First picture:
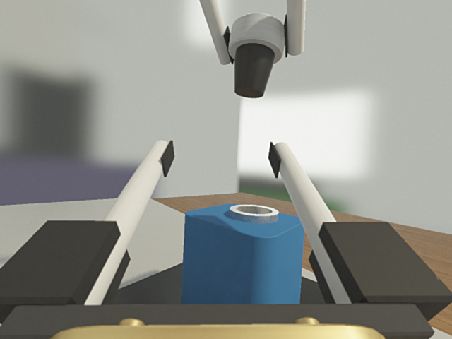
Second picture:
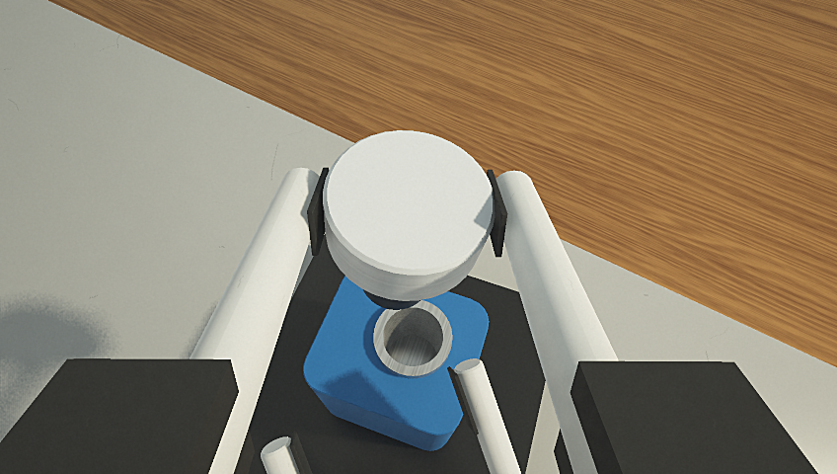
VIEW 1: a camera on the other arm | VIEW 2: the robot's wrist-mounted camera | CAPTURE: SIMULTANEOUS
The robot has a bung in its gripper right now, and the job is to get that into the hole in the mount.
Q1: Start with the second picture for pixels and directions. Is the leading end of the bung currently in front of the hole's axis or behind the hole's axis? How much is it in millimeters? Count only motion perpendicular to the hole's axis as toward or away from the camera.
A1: In front, 9.1 mm

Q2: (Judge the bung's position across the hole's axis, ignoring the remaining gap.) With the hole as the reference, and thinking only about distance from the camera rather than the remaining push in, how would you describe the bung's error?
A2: Closer to the camera than the target

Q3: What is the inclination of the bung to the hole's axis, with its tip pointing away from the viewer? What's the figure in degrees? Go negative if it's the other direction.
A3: -1

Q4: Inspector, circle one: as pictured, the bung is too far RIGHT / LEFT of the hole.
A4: Left

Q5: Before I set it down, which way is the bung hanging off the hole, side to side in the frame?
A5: Left

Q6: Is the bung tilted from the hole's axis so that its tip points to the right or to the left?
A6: Left

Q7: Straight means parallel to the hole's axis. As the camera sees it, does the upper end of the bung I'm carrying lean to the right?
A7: Yes
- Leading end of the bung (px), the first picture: [249, 93]
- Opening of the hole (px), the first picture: [253, 209]
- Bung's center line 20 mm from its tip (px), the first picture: [253, 66]
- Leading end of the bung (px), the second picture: [395, 276]
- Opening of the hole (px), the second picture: [413, 336]
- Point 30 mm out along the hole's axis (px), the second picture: [414, 314]
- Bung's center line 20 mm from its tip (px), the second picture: [401, 246]
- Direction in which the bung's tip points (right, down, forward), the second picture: [-0.12, 0.49, 0.86]
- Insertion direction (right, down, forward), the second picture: [-0.03, 0.49, 0.87]
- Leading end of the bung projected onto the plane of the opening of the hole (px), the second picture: [398, 354]
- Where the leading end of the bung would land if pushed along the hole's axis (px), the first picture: [242, 210]
